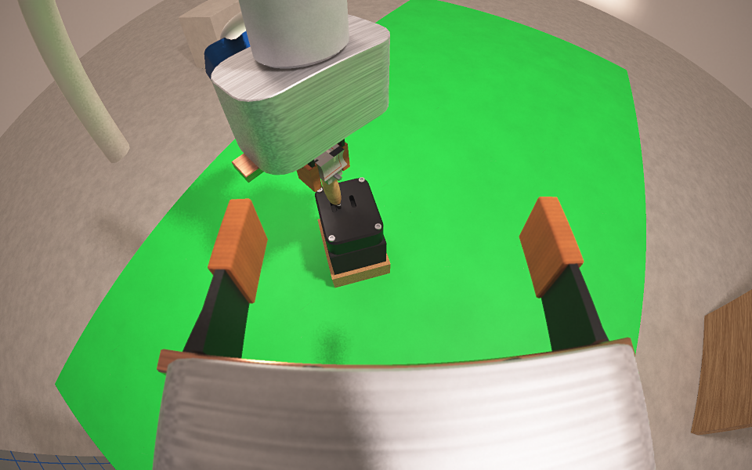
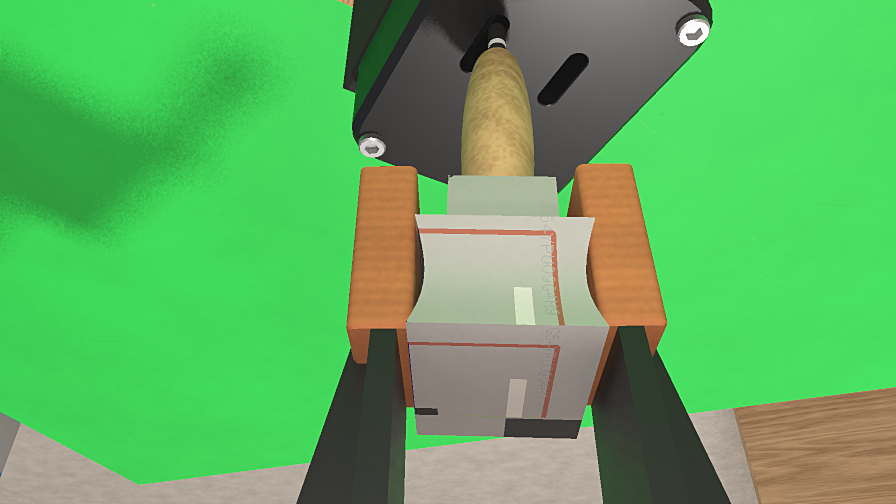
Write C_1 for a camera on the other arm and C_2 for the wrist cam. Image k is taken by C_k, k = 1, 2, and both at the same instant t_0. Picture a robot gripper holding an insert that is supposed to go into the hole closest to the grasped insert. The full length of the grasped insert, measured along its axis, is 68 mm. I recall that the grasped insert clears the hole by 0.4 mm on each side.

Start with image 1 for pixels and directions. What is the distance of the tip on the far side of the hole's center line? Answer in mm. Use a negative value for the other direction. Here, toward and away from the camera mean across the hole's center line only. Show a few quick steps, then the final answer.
Image 1: tip at (336, 205), hole at (333, 206)
Image 2: tip at (495, 51), hole at (483, 45)
Let g be the gap along the axis, d the offset away from image 1's camera, and s the offset to the right in image 1
s ≈ 2.4 mm
In image 1 it looks 0.4 mm out along the axis: 0.59 g + 0.81 d - 0.01 s = 0.4
In image 2 it looks 1.3 mm out along the axis: 0.6 g - 0.64 d + 0.48 s = 1.3
Solving: g = 0.5 mm, d = 0.2 mm
Answer: +0.2
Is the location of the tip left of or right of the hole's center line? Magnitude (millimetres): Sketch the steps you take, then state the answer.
Tip at (336, 205), hole at (333, 206)
Gap along the axis ≈ 0.4 mm
Pushed straight in, it lands at (336, 205)
Its miss has a component of 2.8 px right
Scale that way ≈ 1.16 px/mm
Offset = 2.8 / 1.16 = 2.4 mm
Answer: Right, 2.4 mm
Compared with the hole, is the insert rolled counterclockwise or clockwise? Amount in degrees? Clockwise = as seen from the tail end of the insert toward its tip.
Counterclockwise, 29°
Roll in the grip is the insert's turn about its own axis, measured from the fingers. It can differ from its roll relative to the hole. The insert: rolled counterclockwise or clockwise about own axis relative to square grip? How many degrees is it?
0°
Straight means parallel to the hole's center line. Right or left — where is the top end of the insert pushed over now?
It is pushed over to the left.
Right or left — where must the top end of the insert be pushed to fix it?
It must be pushed to the right.
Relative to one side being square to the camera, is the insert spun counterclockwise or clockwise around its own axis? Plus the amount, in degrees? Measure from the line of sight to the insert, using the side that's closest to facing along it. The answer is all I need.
Counterclockwise, 28°
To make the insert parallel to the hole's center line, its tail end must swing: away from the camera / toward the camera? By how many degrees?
Toward, 1°
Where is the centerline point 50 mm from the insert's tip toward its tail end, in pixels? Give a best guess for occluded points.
(325, 166)
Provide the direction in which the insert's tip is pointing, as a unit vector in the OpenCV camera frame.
[0.07, 0.50, 0.86]
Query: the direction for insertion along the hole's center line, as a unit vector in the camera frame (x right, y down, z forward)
[0.01, 0.50, 0.86]
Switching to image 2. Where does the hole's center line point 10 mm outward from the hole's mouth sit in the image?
(486, 81)
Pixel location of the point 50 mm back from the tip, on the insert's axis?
(499, 268)
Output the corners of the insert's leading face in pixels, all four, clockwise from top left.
(488, 23), (505, 23), (502, 78), (486, 78)
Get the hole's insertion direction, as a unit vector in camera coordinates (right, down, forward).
[-0.01, -0.79, 0.61]
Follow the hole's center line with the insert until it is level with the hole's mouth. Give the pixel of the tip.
(495, 50)
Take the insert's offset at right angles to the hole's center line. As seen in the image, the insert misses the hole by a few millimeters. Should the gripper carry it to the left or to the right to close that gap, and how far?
To the left, 2.0 mm
